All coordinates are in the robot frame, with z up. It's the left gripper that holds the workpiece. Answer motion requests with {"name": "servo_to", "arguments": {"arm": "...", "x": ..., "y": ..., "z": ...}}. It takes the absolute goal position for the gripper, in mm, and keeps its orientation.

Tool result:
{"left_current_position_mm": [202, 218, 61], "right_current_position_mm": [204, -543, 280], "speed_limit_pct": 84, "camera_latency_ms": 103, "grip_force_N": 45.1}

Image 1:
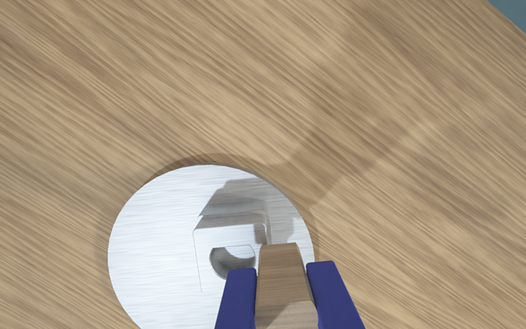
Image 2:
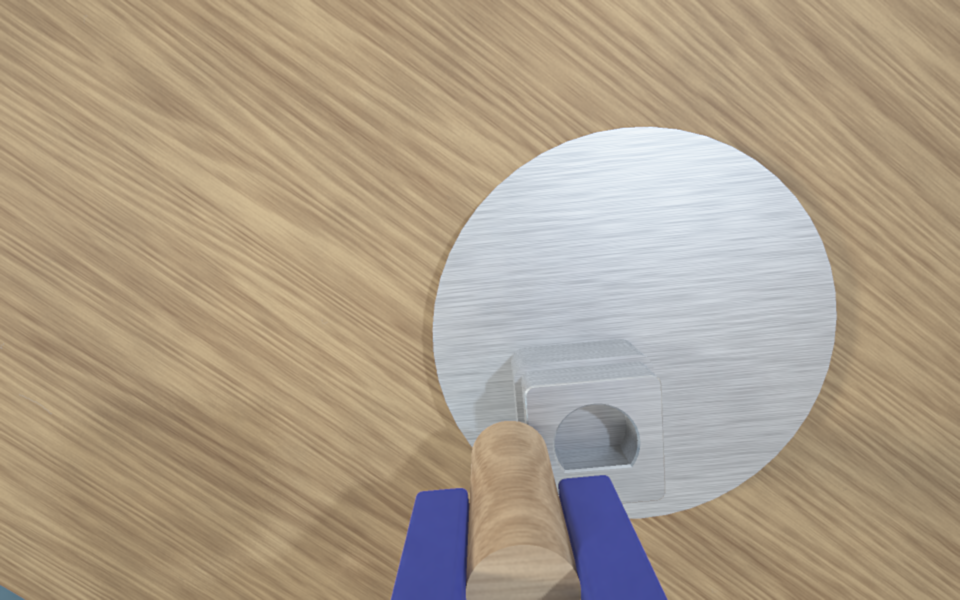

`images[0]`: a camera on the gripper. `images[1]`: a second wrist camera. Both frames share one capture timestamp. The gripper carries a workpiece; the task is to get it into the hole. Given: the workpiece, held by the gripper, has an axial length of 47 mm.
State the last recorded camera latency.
103 ms
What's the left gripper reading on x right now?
202 mm
